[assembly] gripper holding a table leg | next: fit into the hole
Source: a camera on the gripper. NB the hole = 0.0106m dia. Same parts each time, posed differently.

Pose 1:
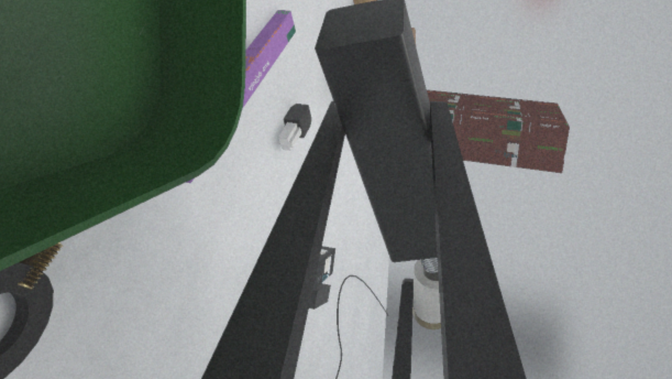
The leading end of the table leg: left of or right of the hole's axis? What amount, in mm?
Left, 1.0 mm

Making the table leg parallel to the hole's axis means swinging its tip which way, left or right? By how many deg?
Left, 11 degrees

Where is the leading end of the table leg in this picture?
(433, 262)

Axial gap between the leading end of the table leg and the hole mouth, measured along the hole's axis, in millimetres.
3.3 mm

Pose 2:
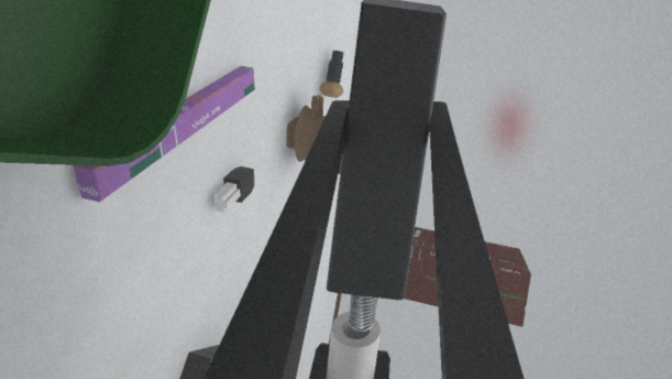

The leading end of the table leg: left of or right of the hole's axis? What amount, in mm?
Right, 1.5 mm

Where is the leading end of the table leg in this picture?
(361, 321)

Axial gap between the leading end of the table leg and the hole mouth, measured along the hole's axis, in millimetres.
4.0 mm

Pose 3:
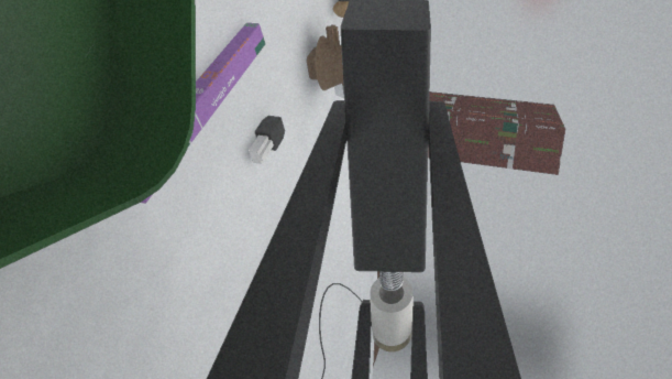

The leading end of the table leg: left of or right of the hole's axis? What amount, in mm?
Right, 0.1 mm

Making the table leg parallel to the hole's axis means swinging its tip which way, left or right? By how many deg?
0 degrees

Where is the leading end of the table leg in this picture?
(391, 281)

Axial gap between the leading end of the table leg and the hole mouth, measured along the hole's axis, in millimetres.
7.3 mm

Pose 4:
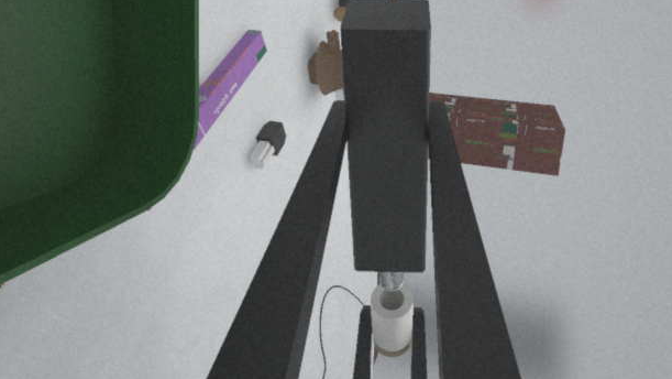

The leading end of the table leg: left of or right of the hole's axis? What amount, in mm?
0.0 mm

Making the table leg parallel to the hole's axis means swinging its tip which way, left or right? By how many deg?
0 degrees

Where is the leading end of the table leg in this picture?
(391, 281)

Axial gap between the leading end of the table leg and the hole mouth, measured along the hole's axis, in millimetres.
11.9 mm

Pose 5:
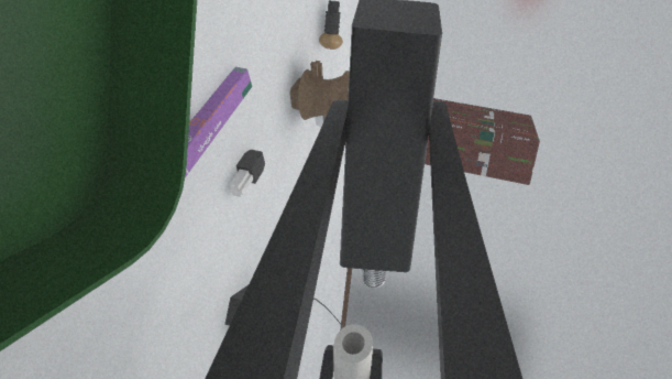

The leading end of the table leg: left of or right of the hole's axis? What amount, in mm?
Right, 7.2 mm

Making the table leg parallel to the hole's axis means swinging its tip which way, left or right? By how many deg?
Right, 1 degree

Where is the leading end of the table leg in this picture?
(373, 278)

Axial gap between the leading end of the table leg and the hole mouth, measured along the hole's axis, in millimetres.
47.7 mm

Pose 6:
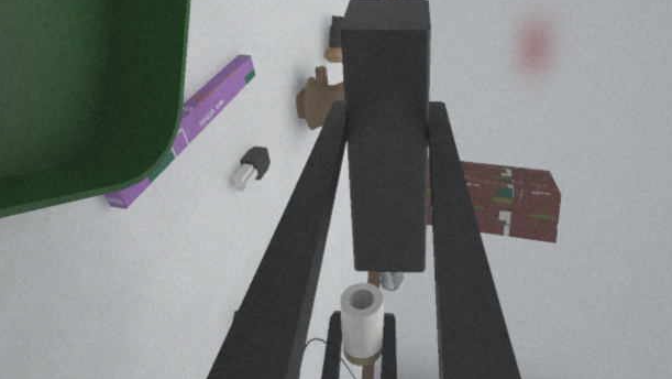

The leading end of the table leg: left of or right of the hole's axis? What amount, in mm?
Right, 12.6 mm

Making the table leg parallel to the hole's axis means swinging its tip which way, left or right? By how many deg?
Left, 1 degree

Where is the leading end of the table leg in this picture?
(391, 281)

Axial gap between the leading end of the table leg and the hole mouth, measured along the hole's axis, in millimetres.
11.0 mm
